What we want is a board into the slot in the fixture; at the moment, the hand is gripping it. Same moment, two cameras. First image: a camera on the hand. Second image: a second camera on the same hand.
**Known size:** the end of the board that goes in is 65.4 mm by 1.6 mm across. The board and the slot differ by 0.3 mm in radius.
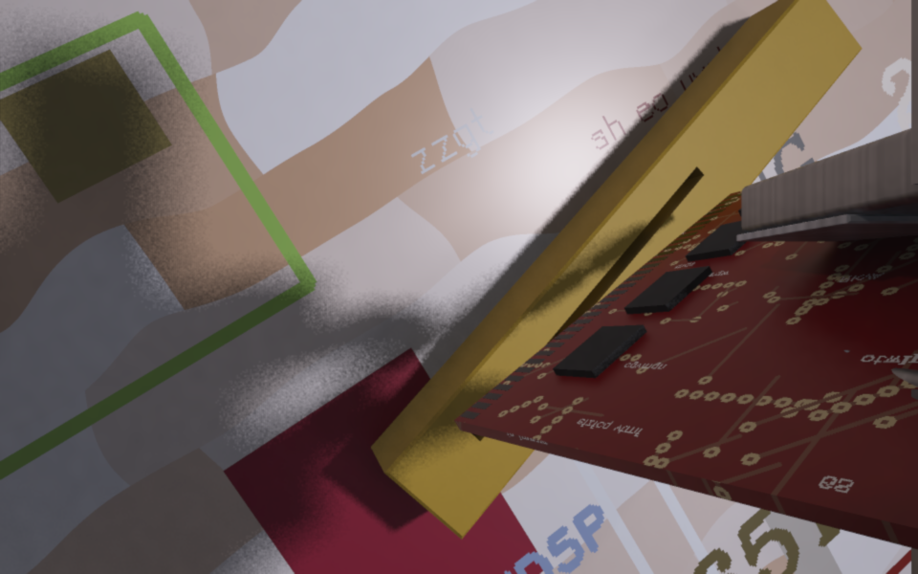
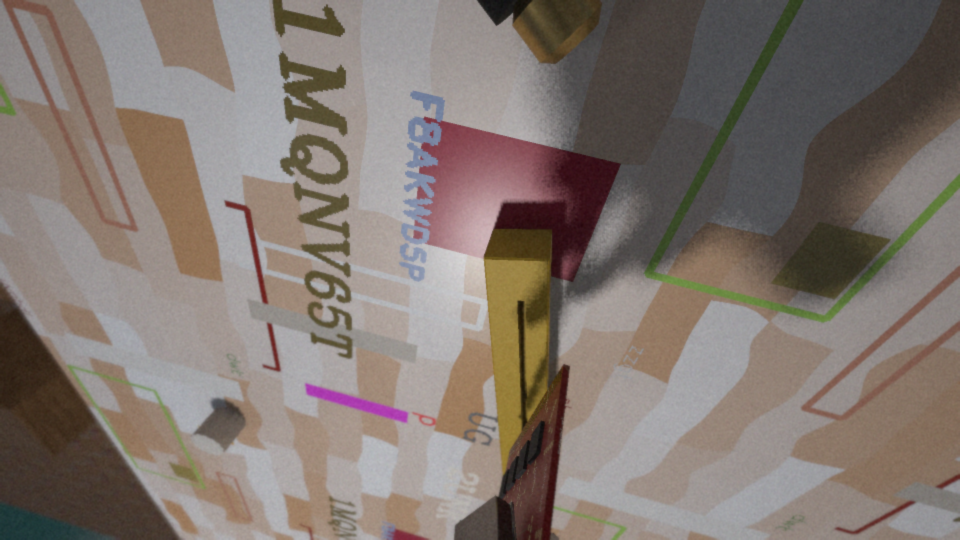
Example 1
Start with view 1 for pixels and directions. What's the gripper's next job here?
Swing the board's rear end 5° down in the image and 12° closer to the camera, pivoting on its leading end. Twist it 15° counterclockwise, as seen from its rear end. Shift the board 0.5 mm down in the image and 5.8 mm farther from the camera. Then guide it straight in.
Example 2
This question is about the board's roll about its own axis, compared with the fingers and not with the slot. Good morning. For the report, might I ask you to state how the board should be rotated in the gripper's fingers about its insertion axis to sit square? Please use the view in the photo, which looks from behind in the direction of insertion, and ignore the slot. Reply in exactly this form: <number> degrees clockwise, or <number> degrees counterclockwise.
31 degrees clockwise
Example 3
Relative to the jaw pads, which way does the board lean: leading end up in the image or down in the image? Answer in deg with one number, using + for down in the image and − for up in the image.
+5
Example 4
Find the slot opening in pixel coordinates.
(594, 296)
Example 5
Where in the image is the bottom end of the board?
(615, 293)
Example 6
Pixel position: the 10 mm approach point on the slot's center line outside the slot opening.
(623, 297)
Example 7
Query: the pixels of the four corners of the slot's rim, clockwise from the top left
(695, 168), (702, 176), (482, 439), (473, 430)
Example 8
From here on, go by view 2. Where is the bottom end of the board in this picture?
(533, 416)
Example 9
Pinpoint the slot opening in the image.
(523, 378)
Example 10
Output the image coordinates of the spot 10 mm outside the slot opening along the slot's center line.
(520, 402)
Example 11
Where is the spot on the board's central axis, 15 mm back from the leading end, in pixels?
(524, 470)
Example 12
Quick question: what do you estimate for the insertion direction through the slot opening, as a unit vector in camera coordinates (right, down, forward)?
[0.19, -0.55, 0.82]
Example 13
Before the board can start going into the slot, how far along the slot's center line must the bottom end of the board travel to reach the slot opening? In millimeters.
17.2 mm
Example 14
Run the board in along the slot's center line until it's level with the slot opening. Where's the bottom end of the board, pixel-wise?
(537, 372)
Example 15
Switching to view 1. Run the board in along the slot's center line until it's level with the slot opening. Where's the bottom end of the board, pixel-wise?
(565, 292)
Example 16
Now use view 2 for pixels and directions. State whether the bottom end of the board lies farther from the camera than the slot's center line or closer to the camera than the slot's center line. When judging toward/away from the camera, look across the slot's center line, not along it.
Closer
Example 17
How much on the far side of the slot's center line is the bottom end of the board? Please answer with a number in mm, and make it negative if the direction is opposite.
-3.8
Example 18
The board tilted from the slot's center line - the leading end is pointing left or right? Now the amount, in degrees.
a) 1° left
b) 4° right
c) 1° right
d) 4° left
b
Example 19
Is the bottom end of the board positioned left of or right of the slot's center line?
Right
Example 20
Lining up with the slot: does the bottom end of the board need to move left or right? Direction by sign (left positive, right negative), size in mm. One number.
+4.4
